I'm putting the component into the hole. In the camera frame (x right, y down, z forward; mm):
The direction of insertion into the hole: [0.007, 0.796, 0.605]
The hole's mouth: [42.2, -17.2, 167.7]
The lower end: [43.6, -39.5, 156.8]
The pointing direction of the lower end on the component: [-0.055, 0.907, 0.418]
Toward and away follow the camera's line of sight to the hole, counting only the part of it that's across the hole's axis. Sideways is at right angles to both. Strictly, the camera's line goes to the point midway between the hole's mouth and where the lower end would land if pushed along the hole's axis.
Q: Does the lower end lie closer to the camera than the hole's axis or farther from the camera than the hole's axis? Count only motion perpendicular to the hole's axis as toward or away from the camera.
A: Farther

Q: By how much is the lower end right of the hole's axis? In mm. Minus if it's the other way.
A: 0

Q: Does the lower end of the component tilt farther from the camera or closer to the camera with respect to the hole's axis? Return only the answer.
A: Closer
